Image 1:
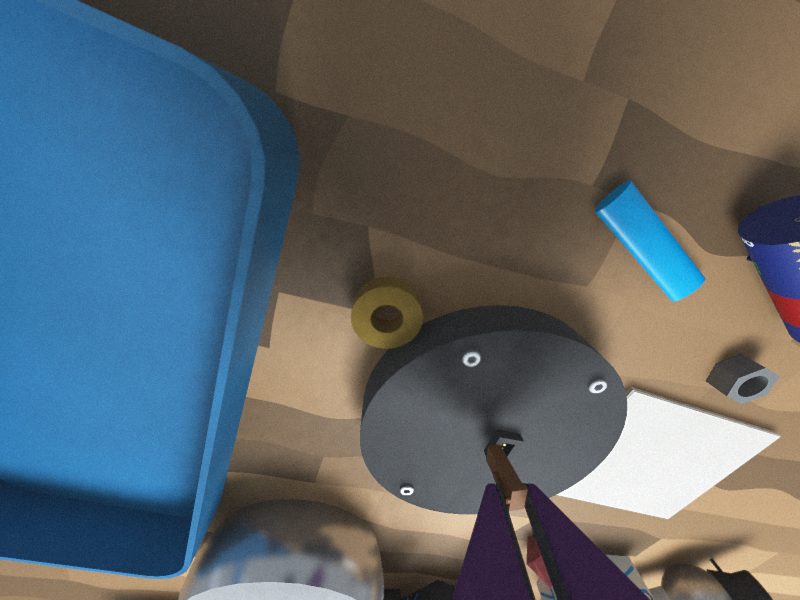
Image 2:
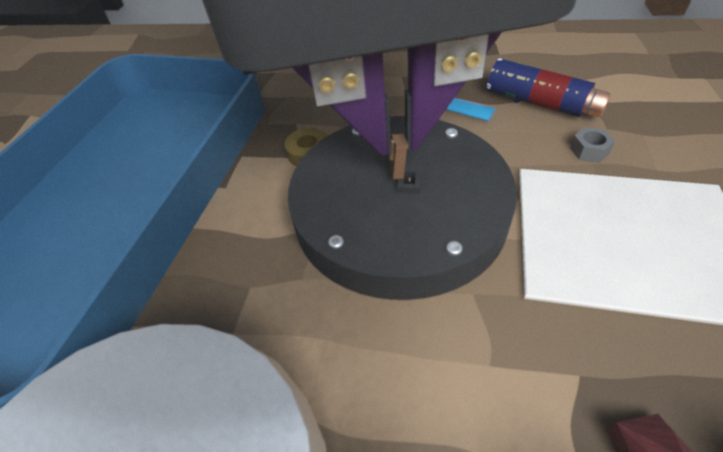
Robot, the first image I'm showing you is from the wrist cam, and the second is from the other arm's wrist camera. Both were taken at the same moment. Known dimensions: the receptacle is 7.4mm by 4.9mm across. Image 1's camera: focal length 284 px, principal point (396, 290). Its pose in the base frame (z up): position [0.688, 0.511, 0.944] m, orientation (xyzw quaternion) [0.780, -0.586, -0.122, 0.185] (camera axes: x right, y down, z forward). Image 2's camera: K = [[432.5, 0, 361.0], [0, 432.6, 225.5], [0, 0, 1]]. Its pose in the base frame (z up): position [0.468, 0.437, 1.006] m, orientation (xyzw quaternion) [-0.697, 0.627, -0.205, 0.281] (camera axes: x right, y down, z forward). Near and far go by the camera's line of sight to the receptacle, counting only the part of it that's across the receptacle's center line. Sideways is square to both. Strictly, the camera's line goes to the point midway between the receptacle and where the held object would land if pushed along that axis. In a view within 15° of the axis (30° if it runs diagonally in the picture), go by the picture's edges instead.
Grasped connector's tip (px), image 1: (492, 451)
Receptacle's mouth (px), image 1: (504, 450)
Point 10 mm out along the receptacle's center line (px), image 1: (515, 478)
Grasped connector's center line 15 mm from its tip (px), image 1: (514, 493)
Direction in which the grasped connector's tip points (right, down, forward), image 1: [-0.13, -0.32, 0.94]
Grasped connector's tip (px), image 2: (396, 174)
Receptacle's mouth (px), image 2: (409, 177)
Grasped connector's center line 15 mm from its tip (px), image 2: (399, 144)
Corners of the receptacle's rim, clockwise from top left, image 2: (404, 171), (415, 172), (414, 184), (403, 183)
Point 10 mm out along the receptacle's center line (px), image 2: (410, 160)
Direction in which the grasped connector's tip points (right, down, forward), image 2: [-0.02, 0.74, 0.67]
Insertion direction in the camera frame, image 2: [0.07, 0.65, 0.76]
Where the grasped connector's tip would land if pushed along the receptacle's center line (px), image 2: (396, 177)
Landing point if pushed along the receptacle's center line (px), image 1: (491, 447)

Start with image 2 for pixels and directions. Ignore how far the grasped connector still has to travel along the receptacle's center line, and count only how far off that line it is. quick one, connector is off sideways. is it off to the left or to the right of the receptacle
to the left

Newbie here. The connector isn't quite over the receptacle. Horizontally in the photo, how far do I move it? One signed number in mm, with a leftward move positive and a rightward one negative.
-5.6 mm

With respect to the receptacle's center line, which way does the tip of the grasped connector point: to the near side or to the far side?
Near side

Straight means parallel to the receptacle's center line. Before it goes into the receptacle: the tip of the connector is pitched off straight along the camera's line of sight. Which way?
Toward the lens

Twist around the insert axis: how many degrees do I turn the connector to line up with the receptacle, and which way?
16°, clockwise

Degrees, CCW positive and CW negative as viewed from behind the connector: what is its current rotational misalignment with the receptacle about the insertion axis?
16°

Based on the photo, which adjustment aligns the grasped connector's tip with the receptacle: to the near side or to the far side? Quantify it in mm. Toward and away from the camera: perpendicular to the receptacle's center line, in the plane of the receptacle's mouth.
Near side, 0.4 mm

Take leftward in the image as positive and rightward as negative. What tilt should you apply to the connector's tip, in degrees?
-5°

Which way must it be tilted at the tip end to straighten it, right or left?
right
